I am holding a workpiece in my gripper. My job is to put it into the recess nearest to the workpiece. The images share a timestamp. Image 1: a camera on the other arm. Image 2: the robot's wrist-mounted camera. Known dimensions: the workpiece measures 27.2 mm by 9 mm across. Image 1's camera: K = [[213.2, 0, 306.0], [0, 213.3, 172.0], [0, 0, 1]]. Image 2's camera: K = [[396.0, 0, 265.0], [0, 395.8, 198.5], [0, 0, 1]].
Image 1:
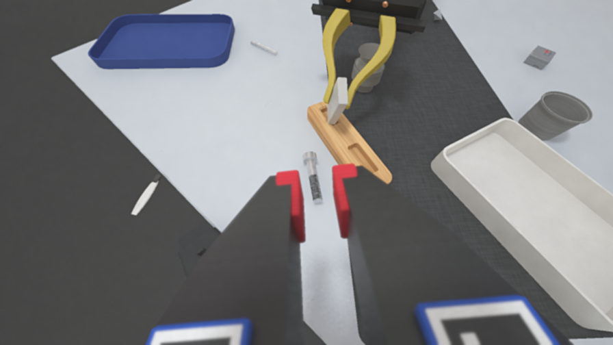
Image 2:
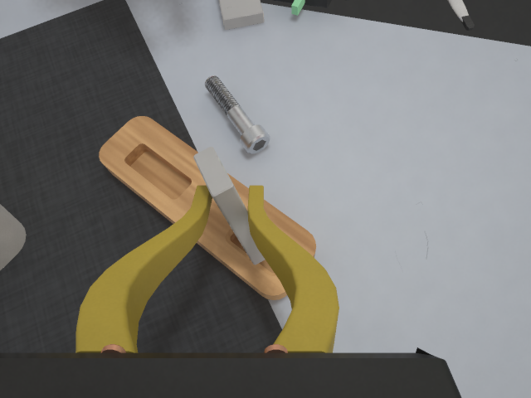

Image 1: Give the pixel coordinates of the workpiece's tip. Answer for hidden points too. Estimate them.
x=331, y=113
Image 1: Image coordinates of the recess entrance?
x=329, y=115
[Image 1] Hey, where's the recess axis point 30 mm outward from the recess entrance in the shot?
x=332, y=94
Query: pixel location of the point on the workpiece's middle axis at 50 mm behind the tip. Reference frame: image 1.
x=342, y=90
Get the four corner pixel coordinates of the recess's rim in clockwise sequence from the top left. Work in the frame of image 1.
x=320, y=108, x=327, y=105, x=339, y=121, x=331, y=124
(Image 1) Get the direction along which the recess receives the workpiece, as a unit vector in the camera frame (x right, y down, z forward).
[-0.02, 0.49, 0.87]
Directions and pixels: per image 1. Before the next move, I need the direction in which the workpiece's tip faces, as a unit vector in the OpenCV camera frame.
[-0.11, 0.16, 0.98]
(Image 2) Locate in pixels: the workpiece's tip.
x=252, y=240
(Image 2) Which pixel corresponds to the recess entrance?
x=257, y=246
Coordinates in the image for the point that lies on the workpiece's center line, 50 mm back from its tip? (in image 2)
x=211, y=169
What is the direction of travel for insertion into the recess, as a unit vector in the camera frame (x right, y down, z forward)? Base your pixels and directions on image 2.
[0.06, 0.40, 0.91]
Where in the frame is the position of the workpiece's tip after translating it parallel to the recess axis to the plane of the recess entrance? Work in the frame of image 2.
x=253, y=243
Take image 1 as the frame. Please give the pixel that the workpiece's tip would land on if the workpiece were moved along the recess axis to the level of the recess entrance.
x=330, y=116
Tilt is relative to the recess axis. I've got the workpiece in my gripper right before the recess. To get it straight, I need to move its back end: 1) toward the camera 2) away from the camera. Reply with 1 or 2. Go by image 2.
1
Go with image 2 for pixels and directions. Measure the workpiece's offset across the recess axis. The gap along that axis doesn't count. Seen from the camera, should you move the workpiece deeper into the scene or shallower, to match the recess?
Shallower
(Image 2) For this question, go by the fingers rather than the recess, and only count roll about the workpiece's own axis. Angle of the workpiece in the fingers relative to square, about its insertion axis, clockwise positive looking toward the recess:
-24°
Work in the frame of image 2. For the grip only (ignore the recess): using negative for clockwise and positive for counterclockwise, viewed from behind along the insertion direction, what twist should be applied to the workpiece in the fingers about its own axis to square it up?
-24°
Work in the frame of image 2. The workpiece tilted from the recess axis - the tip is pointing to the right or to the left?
Right
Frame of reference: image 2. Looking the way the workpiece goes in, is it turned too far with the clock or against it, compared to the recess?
With it
